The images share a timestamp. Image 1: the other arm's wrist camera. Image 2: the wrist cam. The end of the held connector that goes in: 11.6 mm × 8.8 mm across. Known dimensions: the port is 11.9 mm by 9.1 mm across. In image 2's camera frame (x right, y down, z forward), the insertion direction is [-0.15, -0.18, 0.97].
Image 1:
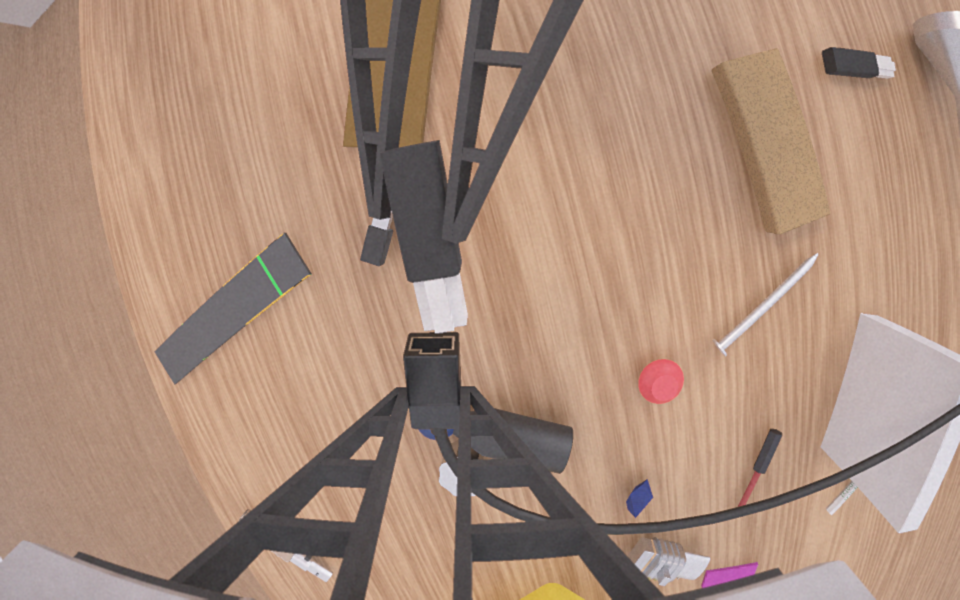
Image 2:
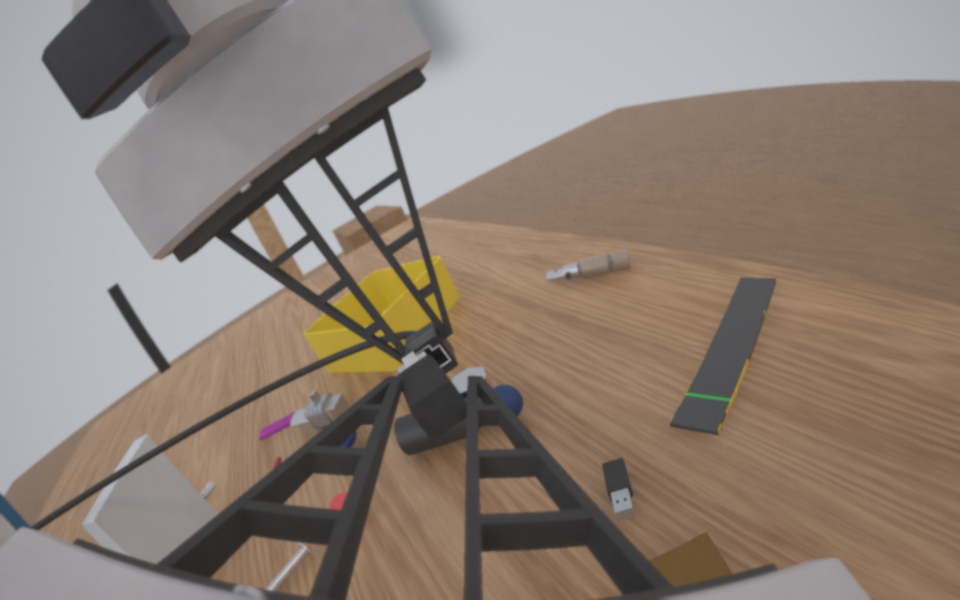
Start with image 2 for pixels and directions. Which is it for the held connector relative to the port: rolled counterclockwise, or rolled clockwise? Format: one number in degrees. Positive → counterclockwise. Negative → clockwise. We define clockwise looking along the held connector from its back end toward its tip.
-2
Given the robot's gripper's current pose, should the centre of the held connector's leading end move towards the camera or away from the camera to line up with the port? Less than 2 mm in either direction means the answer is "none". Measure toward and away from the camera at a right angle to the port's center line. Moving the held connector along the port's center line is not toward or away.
none
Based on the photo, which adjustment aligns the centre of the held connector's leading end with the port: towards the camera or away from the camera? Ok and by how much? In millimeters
Away, 1.3 mm
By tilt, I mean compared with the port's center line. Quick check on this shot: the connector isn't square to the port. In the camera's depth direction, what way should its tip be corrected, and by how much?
Toward the camera, 4°
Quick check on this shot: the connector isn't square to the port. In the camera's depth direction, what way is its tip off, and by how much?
Away from the camera, 4°
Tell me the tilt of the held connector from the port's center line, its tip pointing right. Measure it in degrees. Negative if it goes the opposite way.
-8
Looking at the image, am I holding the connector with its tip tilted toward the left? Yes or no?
Yes
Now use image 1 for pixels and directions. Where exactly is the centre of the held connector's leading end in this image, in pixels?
(446, 323)
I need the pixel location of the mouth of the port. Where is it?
(432, 343)
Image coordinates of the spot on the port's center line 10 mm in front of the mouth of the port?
(429, 312)
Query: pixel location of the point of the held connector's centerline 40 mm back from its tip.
(416, 179)
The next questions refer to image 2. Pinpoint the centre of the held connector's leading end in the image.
(415, 367)
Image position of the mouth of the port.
(431, 361)
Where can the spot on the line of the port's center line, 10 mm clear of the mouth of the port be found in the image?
(432, 370)
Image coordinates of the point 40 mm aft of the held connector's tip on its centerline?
(435, 401)
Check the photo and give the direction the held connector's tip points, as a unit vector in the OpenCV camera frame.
[-0.27, -0.10, 0.96]
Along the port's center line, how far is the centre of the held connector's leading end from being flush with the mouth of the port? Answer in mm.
8.6 mm
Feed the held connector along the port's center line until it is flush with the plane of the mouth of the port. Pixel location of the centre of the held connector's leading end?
(415, 359)
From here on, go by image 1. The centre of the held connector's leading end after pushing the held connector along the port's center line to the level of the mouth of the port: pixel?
(447, 350)
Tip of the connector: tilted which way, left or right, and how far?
8° to the right
